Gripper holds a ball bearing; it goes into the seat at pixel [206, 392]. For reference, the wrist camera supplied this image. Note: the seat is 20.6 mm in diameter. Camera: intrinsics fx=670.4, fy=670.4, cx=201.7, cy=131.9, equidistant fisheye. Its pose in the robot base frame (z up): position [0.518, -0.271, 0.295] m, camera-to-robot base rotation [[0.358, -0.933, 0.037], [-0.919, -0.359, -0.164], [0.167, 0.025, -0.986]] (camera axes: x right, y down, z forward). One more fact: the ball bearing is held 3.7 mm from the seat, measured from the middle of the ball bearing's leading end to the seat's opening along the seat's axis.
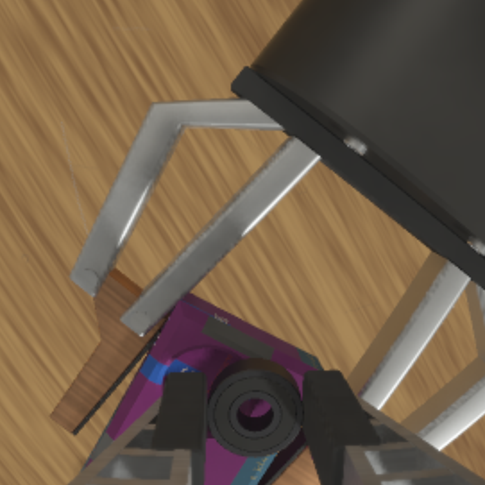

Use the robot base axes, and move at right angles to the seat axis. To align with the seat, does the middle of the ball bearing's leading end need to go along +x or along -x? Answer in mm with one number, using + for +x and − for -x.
-3.2
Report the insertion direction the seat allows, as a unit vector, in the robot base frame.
[0.00, -0.20, -0.98]
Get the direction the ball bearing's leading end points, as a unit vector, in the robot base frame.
[0.01, -0.24, -0.97]
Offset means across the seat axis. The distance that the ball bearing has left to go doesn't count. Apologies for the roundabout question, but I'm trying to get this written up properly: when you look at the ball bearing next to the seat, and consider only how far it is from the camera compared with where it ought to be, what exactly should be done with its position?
Move it closer to the camera
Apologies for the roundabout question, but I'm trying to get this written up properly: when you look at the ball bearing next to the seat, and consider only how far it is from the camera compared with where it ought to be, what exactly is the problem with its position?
It's too far from the camera
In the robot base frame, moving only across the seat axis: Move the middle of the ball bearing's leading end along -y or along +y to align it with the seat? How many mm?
9.9 mm +y
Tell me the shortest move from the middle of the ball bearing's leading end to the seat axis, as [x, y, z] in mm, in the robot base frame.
[-3.2, 9.9, -2.1]
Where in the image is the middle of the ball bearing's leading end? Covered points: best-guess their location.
(254, 401)
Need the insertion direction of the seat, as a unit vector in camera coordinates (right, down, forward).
[0.02, 0.05, 1.00]
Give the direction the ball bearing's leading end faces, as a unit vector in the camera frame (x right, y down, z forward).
[0.06, 0.05, 1.00]
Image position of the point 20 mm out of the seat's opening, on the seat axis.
(204, 425)
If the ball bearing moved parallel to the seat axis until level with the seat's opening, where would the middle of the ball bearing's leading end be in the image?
(253, 395)
